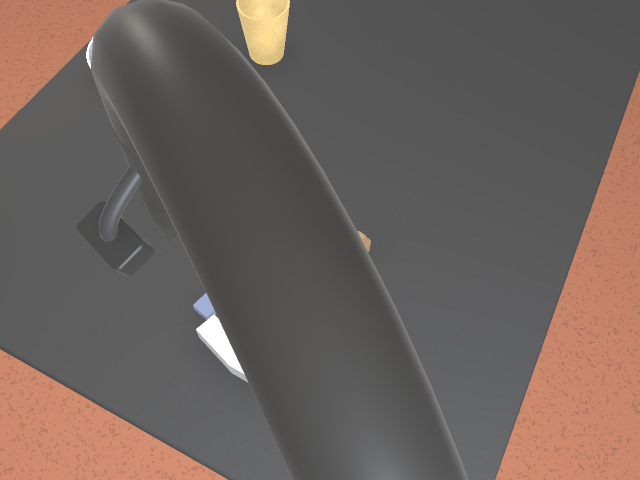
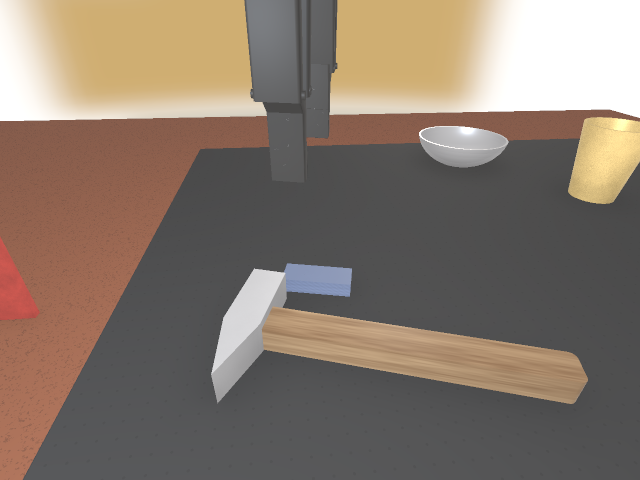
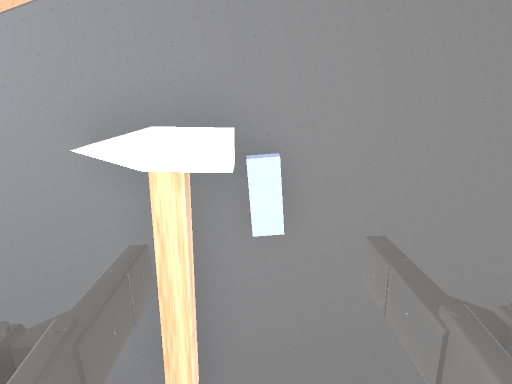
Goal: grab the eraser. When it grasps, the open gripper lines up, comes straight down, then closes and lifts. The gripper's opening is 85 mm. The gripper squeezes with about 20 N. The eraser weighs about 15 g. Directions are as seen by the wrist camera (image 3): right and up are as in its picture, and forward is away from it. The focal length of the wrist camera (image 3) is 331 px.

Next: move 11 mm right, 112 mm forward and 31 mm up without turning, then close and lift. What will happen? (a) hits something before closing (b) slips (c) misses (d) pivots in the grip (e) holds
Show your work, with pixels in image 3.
Open fingertips: (213, 191) and (328, 187)
Their height above the table: 7 mm
Way in: clear.
The fingers overlap it by 6 mm from their tips.
Width at the pads: 23 mm
Once gripped, the pads press on it head-on.
Weight: about 15 g
Center of mass: (265, 195), 5 mm horizontally from the middle of where it's gripped
The pads can hold that.
Answer: e

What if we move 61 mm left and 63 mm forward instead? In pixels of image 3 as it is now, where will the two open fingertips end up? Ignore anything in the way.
(81, 243) and (225, 237)

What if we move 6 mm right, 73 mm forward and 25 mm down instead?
(198, 280) and (335, 275)
